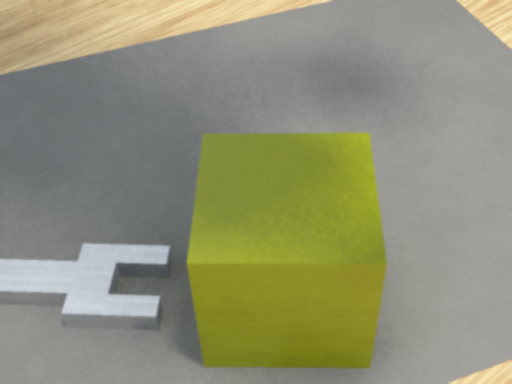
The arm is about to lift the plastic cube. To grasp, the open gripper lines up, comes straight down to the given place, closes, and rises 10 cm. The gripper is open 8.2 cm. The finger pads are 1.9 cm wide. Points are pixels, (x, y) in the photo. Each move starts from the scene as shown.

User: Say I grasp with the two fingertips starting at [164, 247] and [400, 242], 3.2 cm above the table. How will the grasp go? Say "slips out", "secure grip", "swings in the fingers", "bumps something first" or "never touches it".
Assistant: secure grip

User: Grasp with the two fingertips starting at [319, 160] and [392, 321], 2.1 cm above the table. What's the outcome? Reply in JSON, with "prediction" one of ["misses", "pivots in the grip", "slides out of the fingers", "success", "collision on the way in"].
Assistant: {"prediction": "collision on the way in"}

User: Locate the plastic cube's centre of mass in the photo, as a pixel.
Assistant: [286, 250]

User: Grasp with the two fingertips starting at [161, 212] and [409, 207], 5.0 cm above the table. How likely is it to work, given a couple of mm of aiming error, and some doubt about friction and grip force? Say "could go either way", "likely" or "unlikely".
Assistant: likely

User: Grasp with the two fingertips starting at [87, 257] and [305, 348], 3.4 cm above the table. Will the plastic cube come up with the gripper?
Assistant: No

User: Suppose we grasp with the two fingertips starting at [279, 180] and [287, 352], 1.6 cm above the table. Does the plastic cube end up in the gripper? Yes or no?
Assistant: Yes

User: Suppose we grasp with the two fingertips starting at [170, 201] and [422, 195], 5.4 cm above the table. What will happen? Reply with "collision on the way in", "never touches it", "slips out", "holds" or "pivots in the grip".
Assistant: holds

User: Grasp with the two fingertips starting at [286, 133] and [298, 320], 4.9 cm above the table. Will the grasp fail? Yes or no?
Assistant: No

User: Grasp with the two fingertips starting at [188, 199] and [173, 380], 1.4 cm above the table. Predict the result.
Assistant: It slips out as the fingers close.
